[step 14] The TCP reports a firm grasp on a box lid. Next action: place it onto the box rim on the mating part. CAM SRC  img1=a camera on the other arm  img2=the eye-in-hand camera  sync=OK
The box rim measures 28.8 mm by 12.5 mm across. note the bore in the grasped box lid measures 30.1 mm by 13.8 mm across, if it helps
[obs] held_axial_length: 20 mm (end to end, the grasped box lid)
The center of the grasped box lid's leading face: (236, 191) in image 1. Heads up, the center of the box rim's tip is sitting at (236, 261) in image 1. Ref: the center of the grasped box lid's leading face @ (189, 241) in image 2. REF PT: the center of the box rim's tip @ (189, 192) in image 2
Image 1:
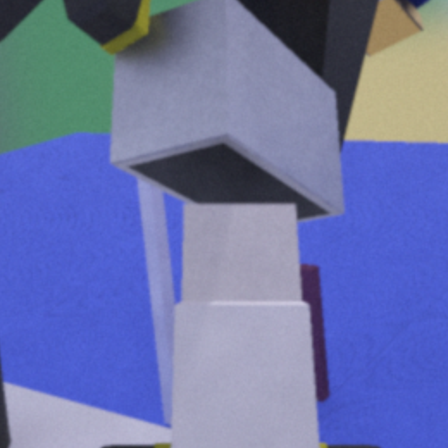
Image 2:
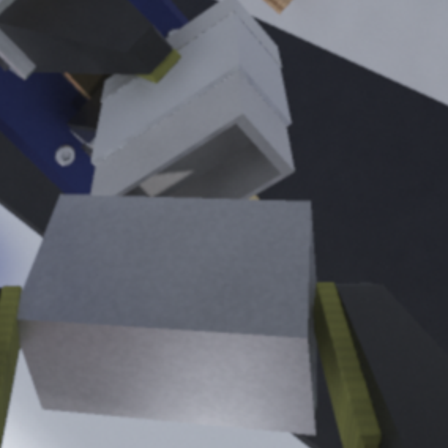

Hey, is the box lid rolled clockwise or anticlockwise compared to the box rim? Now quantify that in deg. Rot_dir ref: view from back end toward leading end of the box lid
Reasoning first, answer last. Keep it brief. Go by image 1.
Across its leading end, its midline runs from (183, 203) to (293, 179)
Matched to the box rim, that would run from (173, 192) to (299, 191)
So it's rolled about 31° clockwise
So: Clockwise, 31°
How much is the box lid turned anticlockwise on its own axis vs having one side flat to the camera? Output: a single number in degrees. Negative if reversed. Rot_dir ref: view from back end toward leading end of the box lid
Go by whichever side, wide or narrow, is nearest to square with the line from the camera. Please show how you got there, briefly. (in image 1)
Across its leading end, its midline runs from (183, 203) to (293, 179)
Square to the camera, that would run from (173, 193) to (299, 190)
So it's rolled about 29° clockwise
So: -29
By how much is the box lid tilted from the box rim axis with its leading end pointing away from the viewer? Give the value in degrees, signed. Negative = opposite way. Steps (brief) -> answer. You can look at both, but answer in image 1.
Leading end at (236, 191)
10 mm back along its center line: (235, 123)
If it were straight, that would be at (235, 129)
The difference has a component of 7.3 px toward the viewer
At about 4.11 px/mm, that's 7.3 / 4.11 = 1.8 mm
Its back end leans asin(1.8 / 10) = 10° that way, so its leading end points away from the viewer
So: +10
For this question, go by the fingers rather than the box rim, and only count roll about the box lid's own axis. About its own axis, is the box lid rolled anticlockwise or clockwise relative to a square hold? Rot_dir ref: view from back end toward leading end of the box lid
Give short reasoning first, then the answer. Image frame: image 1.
Across its leading end, its midline runs from (183, 203) to (293, 179)
Square in the fingers, that would run from (189, 205) to (288, 176)
So it's rolled about 9° anticlockwise
So: Anticlockwise
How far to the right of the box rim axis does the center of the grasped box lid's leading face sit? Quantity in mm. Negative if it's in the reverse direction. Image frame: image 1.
+0.2
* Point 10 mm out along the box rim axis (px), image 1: (235, 192)
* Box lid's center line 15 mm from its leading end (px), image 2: (170, 341)
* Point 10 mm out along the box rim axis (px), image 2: (188, 241)
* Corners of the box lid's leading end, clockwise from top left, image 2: (61, 192), (310, 199), (317, 291), (84, 278)
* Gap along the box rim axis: 10.0 mm
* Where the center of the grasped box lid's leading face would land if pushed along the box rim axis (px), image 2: (189, 192)
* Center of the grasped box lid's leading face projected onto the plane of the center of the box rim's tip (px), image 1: (237, 261)
